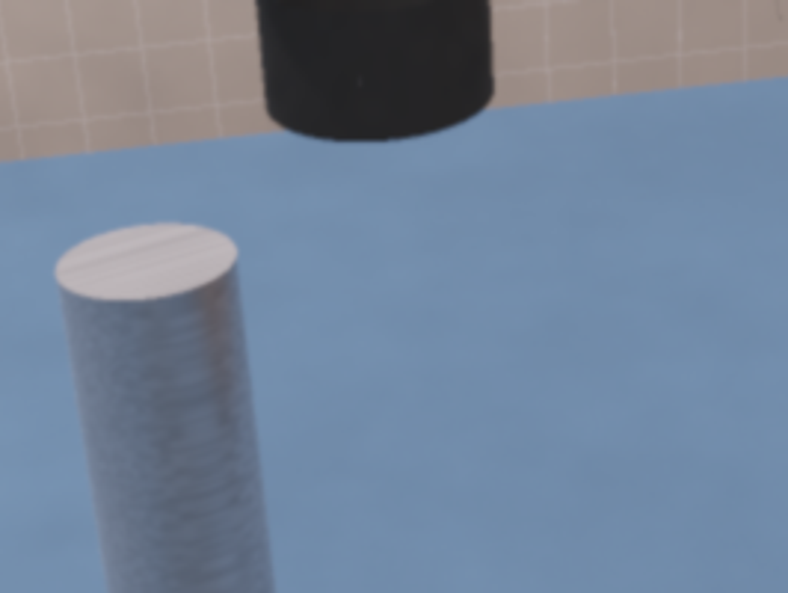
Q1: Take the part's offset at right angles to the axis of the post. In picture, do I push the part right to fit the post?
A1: No

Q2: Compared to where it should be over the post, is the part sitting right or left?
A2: right

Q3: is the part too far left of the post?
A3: no

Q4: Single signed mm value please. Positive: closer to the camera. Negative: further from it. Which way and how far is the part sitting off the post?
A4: 2.7

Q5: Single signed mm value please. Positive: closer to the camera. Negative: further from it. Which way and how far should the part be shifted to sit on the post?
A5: -2.7
